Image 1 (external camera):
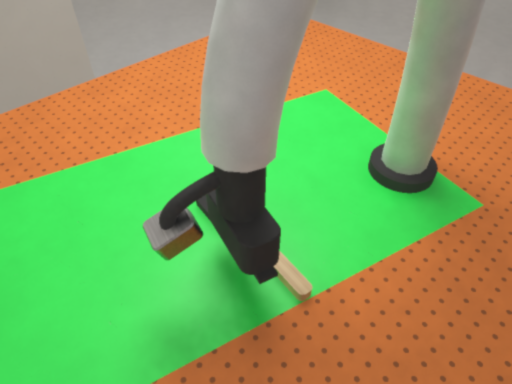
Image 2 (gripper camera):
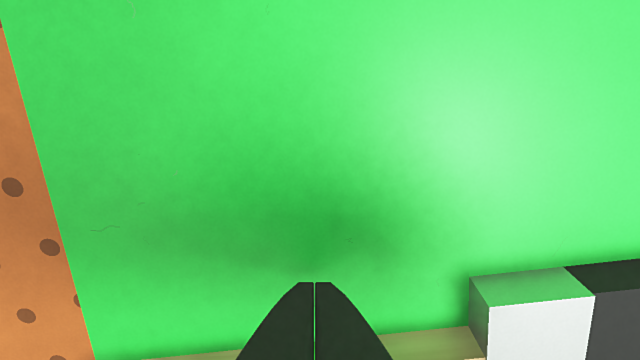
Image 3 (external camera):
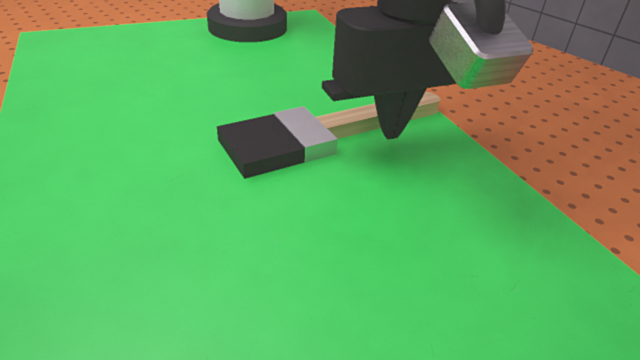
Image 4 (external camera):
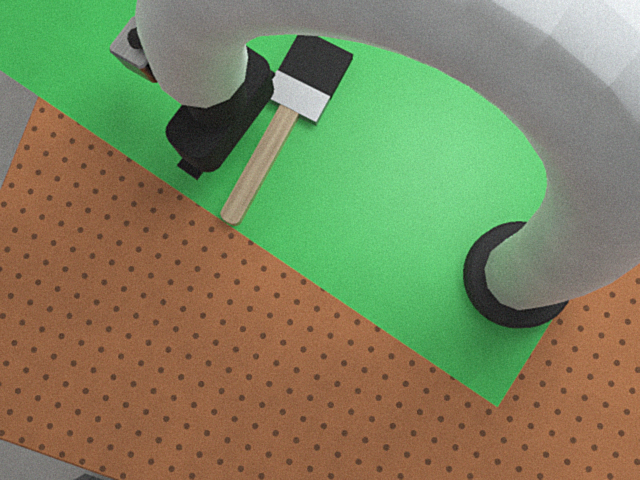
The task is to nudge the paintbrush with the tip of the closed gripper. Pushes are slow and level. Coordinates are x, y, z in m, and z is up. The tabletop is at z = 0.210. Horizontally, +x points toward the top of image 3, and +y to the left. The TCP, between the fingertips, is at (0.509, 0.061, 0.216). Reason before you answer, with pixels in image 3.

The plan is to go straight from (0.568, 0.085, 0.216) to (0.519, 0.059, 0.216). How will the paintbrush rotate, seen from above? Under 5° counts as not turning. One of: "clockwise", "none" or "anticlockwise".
Center of mass: (319, 129)
Path: (353, 99) to (392, 130)
Looking along the push, its line passes 0.050 m left of the center of mass.
Pushing on the left turns it clockwise.
Answer: clockwise
